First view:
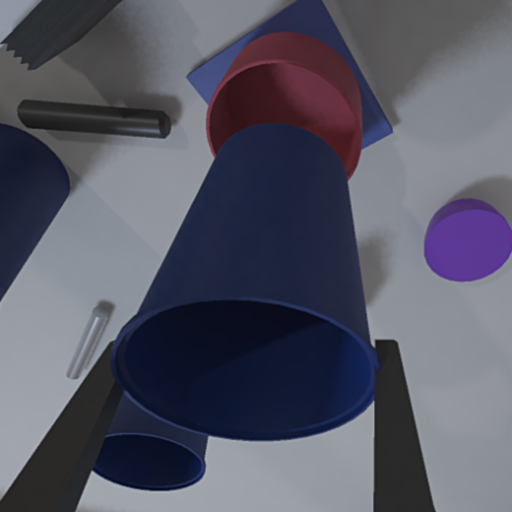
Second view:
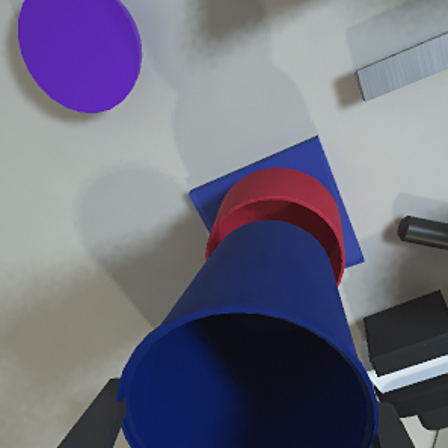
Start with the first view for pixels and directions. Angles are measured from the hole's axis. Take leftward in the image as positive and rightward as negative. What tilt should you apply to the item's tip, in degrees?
-3°

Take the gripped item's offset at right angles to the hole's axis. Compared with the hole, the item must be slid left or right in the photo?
Left

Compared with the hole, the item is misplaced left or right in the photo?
Right

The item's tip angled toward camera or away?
toward

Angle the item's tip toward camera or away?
away

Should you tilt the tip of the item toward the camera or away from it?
away

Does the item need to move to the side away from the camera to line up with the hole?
No
